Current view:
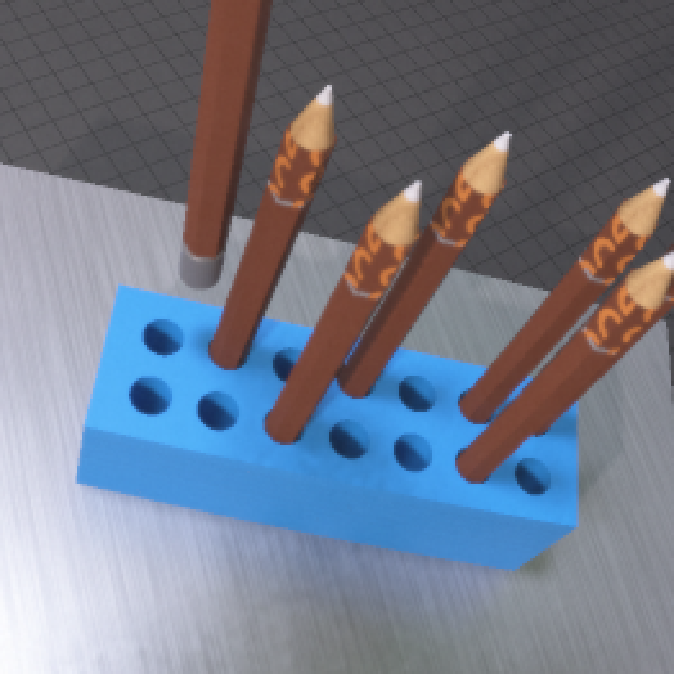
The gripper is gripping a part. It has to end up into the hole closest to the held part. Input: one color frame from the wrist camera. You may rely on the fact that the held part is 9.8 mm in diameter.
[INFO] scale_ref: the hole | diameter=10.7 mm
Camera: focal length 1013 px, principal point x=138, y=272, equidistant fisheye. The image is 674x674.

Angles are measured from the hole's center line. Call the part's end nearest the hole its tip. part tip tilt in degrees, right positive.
4

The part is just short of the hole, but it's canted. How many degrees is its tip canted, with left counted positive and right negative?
-4°

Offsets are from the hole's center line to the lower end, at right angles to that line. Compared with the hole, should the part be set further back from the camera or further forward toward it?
Further forward

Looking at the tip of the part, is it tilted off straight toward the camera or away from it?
Away

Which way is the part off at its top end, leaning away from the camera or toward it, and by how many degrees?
Toward the camera, 2°

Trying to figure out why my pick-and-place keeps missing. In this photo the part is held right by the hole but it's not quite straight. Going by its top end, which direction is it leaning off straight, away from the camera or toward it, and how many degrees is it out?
Toward the camera, 2°

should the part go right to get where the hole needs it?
no

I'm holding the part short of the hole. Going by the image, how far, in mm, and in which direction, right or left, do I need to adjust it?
4.2 mm, left
